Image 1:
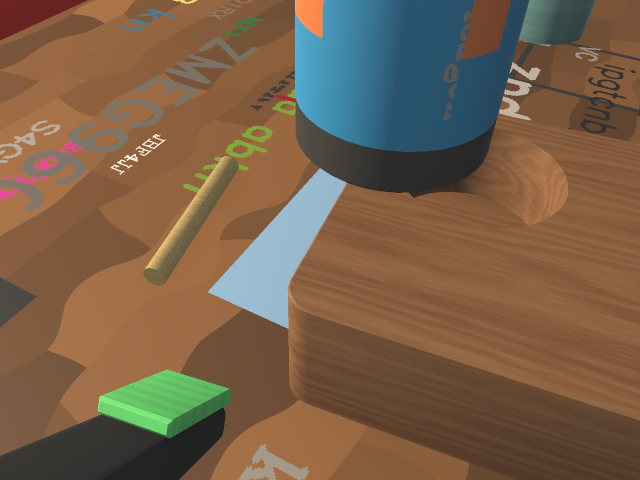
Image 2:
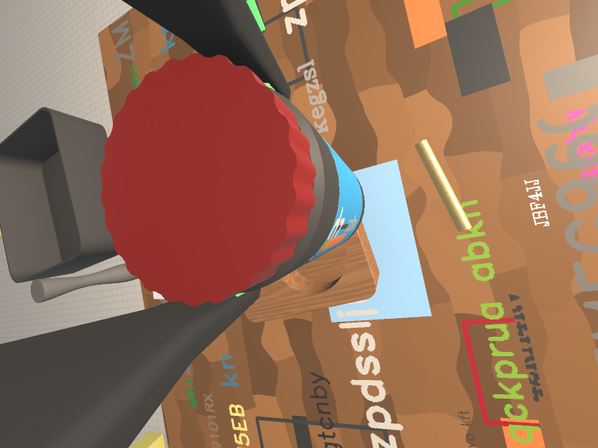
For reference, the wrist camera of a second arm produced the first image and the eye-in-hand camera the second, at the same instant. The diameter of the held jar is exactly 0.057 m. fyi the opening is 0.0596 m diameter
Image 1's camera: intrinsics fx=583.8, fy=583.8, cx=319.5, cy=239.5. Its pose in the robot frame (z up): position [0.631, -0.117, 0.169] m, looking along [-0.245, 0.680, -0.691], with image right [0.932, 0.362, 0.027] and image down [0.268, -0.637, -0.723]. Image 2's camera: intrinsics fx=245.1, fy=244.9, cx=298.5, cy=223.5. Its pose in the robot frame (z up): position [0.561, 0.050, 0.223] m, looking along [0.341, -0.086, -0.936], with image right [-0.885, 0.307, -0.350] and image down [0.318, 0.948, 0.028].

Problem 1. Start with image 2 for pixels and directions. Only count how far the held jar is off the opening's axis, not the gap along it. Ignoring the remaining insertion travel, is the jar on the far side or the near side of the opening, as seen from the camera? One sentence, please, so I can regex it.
It is on the near side.
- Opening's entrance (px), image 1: x=480, y=171
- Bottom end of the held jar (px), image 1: x=390, y=136
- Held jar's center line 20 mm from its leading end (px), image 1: x=398, y=75
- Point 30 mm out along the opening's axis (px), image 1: x=501, y=94
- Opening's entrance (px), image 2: x=307, y=254
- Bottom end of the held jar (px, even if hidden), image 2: x=319, y=204
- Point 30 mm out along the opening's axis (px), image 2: x=292, y=261
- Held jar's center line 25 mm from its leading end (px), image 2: x=306, y=202
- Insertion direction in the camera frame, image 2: [0.35, -0.03, 0.94]
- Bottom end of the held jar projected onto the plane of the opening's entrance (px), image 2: x=328, y=206
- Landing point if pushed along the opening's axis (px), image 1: x=382, y=200
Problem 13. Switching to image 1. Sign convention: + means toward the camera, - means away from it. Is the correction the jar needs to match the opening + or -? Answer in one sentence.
The correction is -.
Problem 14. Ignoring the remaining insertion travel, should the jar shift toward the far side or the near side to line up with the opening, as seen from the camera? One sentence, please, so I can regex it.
It should shift toward the far side.
